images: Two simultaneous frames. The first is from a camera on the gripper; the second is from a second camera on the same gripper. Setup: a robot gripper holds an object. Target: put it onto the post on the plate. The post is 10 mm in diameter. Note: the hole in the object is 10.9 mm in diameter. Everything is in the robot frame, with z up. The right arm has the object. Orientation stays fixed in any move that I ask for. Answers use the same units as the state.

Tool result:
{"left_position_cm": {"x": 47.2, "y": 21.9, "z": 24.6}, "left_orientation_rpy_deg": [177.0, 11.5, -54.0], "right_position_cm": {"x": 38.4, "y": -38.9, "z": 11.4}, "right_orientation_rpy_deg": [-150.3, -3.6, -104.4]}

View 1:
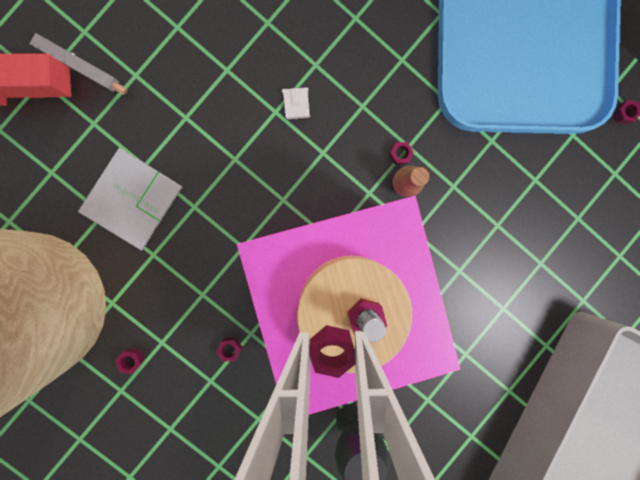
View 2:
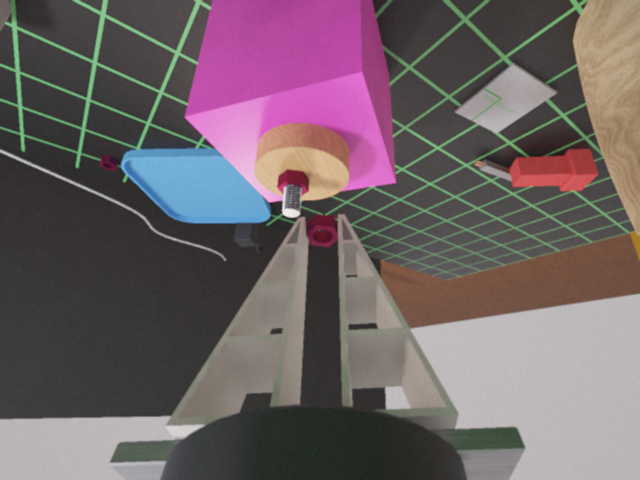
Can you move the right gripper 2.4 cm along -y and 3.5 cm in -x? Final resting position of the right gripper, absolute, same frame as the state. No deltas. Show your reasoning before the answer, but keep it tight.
Now at {"x": 38.4, "y": -38.9, "z": 11.4}
Move by {"x": -3.5, "y": -2.4, "z": 0.0}
x: 38.4 - 3.5 = 34.9
y: -38.9 - 2.4 = -41.3
z: 11.4 + 0.0 = 11.4
Answer: {"x": 34.9, "y": -41.3, "z": 11.4}
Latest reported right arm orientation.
[-150.3, -3.6, -104.4]
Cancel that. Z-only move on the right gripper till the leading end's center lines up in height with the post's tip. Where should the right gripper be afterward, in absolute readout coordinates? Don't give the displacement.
{"x": 38.4, "y": -38.9, "z": 10.6}
